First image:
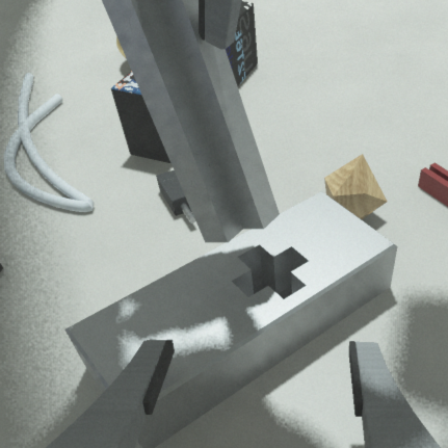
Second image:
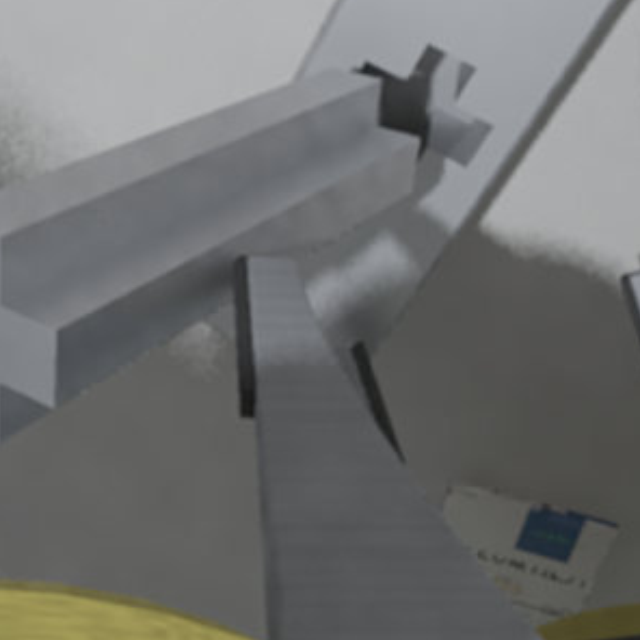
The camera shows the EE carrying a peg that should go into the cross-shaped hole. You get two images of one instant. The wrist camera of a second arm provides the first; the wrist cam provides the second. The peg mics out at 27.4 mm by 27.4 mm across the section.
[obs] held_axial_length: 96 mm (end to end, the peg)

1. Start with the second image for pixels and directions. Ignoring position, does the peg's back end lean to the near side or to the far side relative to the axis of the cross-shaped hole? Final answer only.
Near side

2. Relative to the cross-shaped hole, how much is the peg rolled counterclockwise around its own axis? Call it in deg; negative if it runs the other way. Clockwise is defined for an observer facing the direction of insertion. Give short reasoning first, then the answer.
Across its tip, its midline runs from (338, 215) to (356, 73)
Matched to the cross-shaped hole, that would run from (314, 202) to (382, 85)
So it's rolled about 23° counterclockwise
Final answer: 23

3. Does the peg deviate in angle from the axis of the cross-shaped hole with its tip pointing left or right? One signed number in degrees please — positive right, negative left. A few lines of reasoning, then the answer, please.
Tip at (346, 146)
50 mm back along its center line: (189, 222)
If it were straight, that would be at (303, 288)
The difference has a component of 127.8 px left
At about 6.8 px/mm, that's 127.8 / 6.8 = 18.8 mm
Its back end leans asin(18.8 / 50) = 22° that way, so its tip points right
Final answer: 22

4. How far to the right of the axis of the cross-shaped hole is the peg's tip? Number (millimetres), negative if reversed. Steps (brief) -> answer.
Tip at (346, 146), cross-shaped hole at (416, 114)
Gap along the axis ≈ 18.4 mm
Pushed straight in, it lands at (358, 107)
Its miss has a component of 57.9 px left
Scale that way ≈ 5.2 px/mm
Offset = 57.9 / 5.2 = 11.1 mm
Final answer: -11.1
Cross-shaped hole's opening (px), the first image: (271, 270)
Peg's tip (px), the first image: (239, 222)
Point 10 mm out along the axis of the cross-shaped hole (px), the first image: (269, 250)
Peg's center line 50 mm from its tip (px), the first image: (182, 69)
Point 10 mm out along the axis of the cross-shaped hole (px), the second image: (412, 135)
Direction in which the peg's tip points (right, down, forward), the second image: [0.58, -0.26, 0.77]
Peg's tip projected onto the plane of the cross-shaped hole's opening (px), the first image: (244, 260)

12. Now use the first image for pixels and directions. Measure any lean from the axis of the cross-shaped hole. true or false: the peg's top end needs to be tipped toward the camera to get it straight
true

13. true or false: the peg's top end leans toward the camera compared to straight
false
